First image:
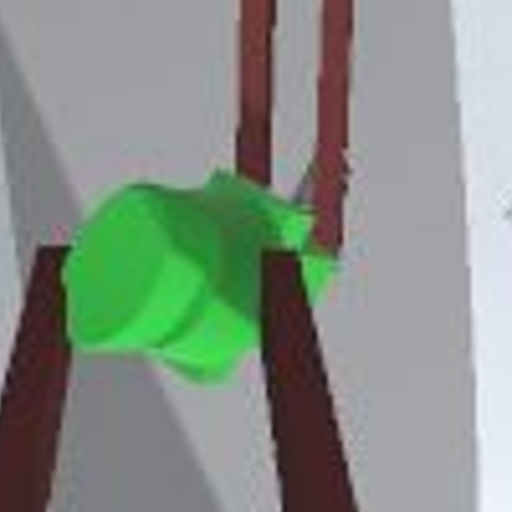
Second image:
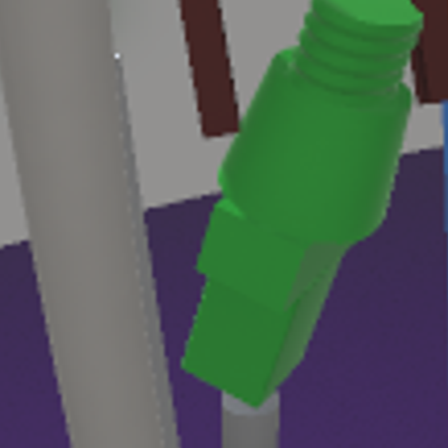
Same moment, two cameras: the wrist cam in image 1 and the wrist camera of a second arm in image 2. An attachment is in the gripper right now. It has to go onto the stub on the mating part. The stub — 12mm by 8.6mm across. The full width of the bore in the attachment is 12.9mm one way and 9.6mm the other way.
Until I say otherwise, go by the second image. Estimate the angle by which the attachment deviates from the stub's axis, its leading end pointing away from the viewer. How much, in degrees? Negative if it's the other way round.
14
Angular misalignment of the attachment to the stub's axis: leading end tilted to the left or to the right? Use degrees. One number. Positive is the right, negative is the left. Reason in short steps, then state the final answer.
Leading end at [242, 363]
50 mm back along its center line: [354, 49]
If it were straight, that would be at [248, 13]
The difference has a component of 103.4 px to the right
At about 7.97 px/mm, that's 103.4 / 7.97 = 13.0 mm
Its rear end leans asin(13.0 / 50) = 15° that way, so its leading end points to the left
So: -15
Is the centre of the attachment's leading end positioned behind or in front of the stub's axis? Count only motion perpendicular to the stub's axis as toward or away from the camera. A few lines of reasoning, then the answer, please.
The second image: leading end at [242, 363], stub at [250, 398]
The first image: leading end at [281, 283], stub at [277, 291]
Let g be the gap along the axis, d the offset away from the second image's camera, and s the offset to the right in the second image
s ≈ -1.2 mm
In the second image it looks 5.1 mm out along the axis: 0.91 g + 0.42 d = 5.1
In the first image it looks -1.3 mm out along the axis: 0.26 g + 0.9 d + 0.35 s = -1.3
Solving: g = 7.0 mm, d = -3.0 mm
So: in front
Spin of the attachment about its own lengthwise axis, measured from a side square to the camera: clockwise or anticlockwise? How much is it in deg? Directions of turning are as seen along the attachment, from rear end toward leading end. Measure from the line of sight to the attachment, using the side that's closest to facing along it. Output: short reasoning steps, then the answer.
Across its leading end, its midline runs from [205, 343] to [281, 384]
Square to the camera, that would run from [201, 348] to [284, 377]
So it's rolled about 15° clockwise
So: 15° clockwise
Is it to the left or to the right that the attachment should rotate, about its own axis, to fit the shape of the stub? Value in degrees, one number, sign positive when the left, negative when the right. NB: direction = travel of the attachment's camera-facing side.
-24
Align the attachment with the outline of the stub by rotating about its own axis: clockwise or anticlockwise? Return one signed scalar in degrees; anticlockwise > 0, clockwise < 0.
24
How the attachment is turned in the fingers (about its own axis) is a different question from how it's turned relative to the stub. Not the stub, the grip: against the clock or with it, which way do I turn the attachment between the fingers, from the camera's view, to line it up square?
against
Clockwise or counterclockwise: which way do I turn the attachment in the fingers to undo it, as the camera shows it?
counterclockwise
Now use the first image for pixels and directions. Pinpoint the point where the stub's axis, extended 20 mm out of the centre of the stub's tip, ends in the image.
[262, 323]
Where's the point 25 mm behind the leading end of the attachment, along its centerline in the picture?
[218, 277]
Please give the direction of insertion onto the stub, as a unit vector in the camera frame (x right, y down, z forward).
[0.16, -0.25, 0.96]
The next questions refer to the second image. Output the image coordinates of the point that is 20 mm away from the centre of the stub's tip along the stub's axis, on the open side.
[252, 272]
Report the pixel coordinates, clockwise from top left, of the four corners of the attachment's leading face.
[178, 368], [229, 319], [303, 359], [257, 411]
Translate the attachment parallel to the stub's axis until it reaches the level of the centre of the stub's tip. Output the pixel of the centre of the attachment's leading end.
[242, 406]
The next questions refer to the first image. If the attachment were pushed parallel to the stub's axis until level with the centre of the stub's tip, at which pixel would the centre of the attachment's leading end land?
[285, 273]
